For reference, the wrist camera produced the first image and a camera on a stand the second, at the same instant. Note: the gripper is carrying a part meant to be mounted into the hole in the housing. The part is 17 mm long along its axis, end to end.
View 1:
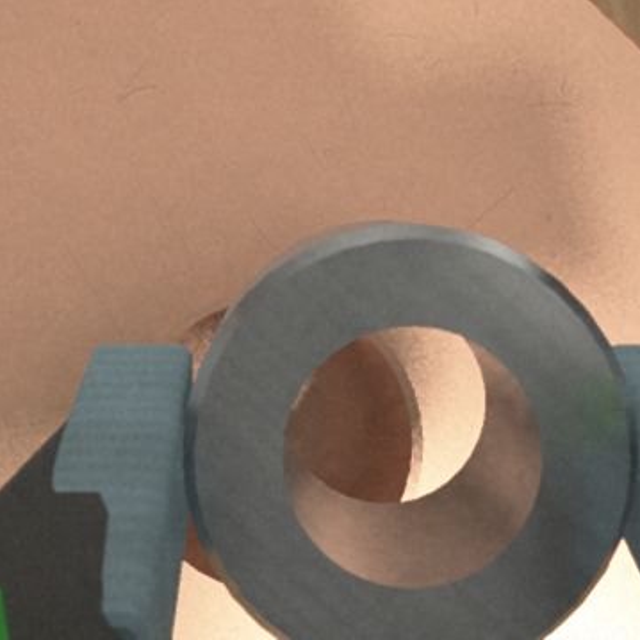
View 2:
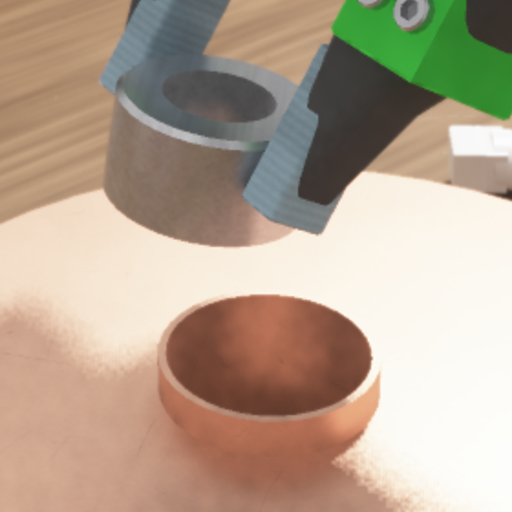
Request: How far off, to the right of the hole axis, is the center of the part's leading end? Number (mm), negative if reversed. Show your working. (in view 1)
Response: Leading end at (383, 401), hole at (273, 441)
Gap along the axis ≈ 26.7 mm
Pushed straight in, it lands at (342, 384)
Its miss has a component of 69.4 px to the right
Scale that way ≈ 8.5 px/mm
Offset = 69.4 / 8.5 = 8.2 mm
Answer: 8.2
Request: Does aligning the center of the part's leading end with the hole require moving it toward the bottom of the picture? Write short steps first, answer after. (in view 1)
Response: Leading end at (383, 401), hole at (273, 441)
Gap along the axis ≈ 26.7 mm
Pushed straight in, it lands at (342, 384)
Its miss has a component of 57.0 px toward the top of the picture
Scale that way ≈ 8.81 px/mm
Offset = 57.0 / 8.81 = 6.5 mm
Answer: yes
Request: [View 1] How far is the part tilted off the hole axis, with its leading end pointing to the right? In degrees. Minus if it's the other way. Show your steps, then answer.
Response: Leading end at (383, 401)
10 mm back along its center line: (398, 430)
If it were straight, that would be at (407, 411)
The difference has a component of 9.0 px to the left
At about 12.88 px/mm, that's 9.0 / 12.88 = 0.7 mm
Its back end leans asin(0.7 / 10) = 4° that way, so its leading end points to the right
Answer: 4
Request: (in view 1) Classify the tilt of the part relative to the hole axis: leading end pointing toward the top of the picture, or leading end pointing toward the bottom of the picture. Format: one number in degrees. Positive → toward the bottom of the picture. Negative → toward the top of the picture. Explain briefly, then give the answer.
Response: Leading end at (383, 401)
10 mm back along its center line: (398, 430)
If it were straight, that would be at (407, 411)
The difference has a component of 19.9 px toward the bottom of the picture
At about 13.46 px/mm, that's 19.9 / 13.46 = 1.5 mm
Its back end leans asin(1.5 / 10) = 9° that way, so its leading end points toward the top of the picture
Answer: -9
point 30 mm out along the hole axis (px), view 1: (294, 485)
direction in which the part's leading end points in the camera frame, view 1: [0.00, 0.01, 1.00]
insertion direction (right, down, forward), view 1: [-0.07, 0.16, 0.98]
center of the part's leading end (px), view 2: (203, 193)
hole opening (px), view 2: (268, 351)
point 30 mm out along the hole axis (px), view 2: (267, 184)
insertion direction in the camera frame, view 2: [0.04, 0.95, 0.31]
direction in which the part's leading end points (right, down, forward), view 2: [-0.13, 0.95, 0.30]
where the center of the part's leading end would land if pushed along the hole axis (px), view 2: (205, 340)
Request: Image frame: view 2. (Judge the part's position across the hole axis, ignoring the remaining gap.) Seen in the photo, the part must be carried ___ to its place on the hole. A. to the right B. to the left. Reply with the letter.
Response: A
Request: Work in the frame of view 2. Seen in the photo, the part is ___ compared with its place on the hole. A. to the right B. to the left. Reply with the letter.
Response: B
